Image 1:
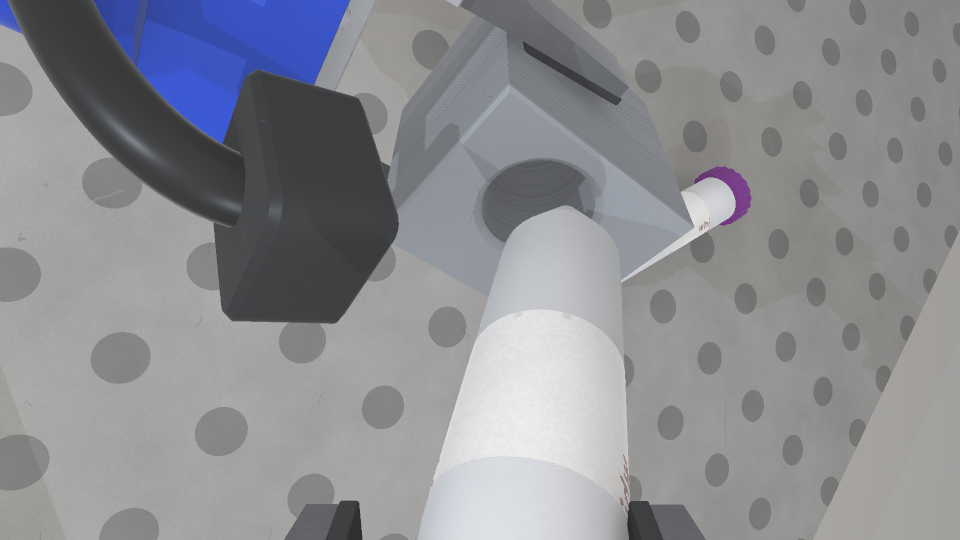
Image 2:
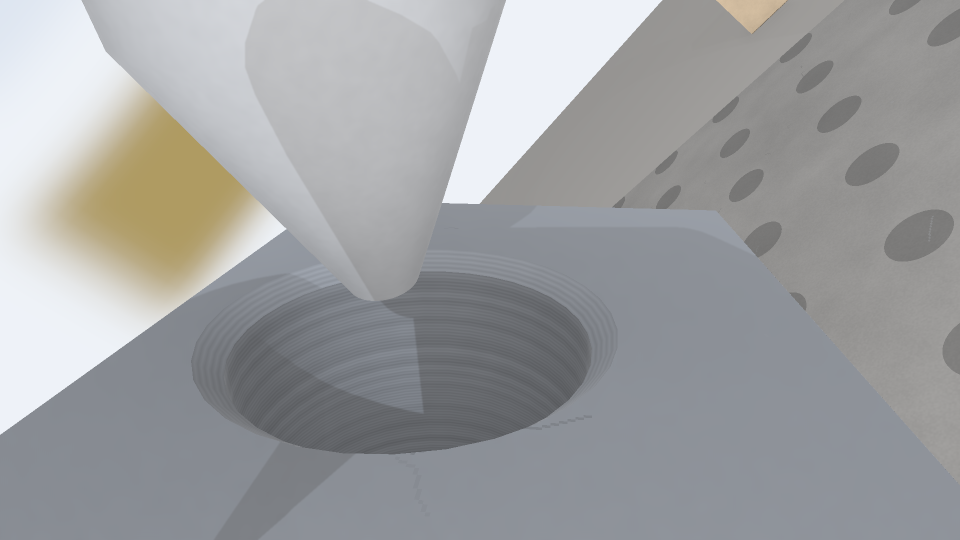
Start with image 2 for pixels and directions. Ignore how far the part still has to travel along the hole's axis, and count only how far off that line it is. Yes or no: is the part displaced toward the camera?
No

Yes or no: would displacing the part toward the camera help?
Yes

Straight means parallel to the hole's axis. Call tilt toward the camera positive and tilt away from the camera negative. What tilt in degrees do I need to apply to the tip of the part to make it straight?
+14°

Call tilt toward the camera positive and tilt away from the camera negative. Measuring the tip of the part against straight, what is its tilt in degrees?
-14°

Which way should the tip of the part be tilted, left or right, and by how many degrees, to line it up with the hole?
Left, 7 degrees

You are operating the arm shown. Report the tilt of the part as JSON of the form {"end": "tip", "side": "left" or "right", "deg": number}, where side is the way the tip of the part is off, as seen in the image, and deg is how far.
{"end": "tip", "side": "right", "deg": 7}

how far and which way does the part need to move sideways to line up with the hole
2.3 mm right

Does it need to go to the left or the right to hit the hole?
right
